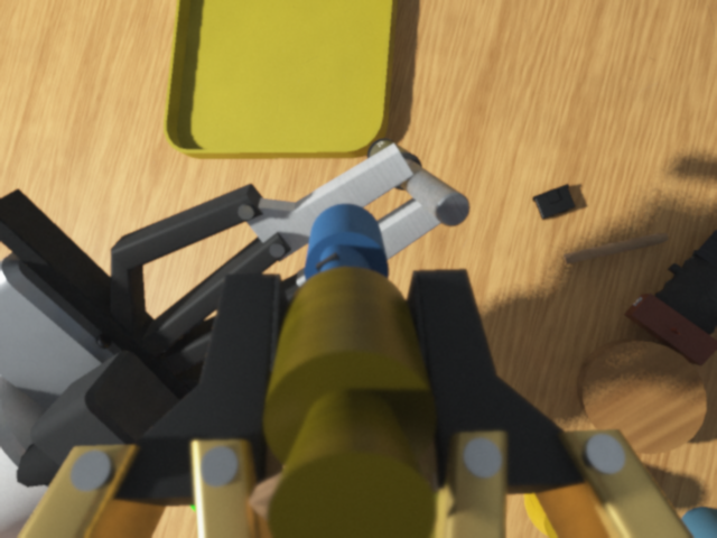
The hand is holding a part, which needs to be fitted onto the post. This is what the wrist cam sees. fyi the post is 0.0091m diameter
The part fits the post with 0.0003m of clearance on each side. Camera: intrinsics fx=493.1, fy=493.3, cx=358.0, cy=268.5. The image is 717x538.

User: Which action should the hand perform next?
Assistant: Swing the part's tail end 8° right, pivoting on its leading end. Shift the part 28.7 mm right and 3.9 mm up in the image. Then guide it straight on.
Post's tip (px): (454, 210)
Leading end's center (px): (345, 237)
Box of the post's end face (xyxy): [439, 195, 468, 225]
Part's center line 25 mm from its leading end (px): (347, 280)
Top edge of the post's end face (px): (455, 195)
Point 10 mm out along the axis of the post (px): (468, 222)
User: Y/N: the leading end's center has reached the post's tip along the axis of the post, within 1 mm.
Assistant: No
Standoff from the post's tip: 4.9 mm
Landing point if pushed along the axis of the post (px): (342, 231)
